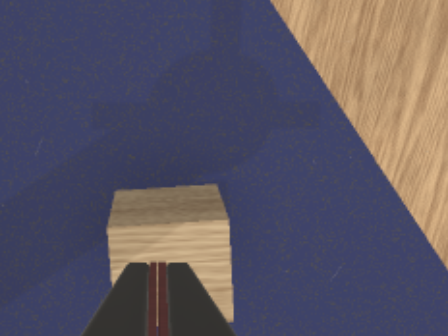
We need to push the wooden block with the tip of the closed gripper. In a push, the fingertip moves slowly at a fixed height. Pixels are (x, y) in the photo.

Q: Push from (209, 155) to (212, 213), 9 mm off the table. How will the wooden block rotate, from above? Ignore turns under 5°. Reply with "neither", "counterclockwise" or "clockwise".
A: clockwise
